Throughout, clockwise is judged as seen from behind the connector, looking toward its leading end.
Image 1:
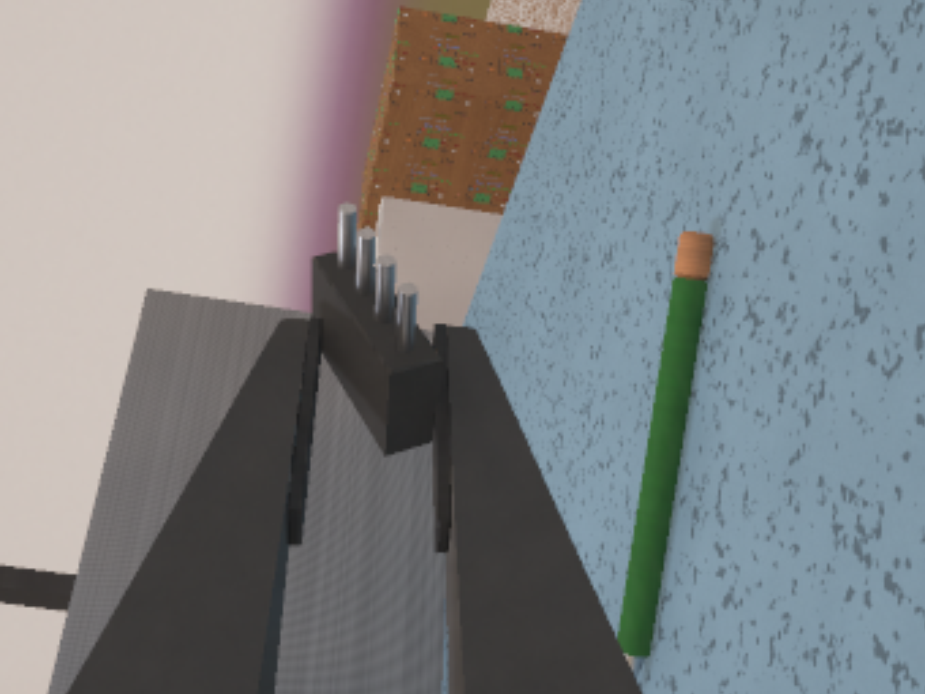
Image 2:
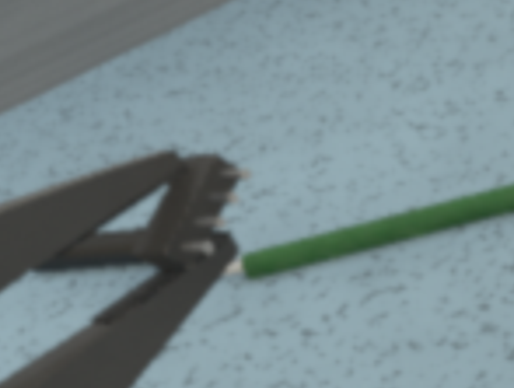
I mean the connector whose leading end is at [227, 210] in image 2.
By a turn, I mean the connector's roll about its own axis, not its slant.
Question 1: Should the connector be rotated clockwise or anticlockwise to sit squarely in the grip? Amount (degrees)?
anticlockwise, 26°
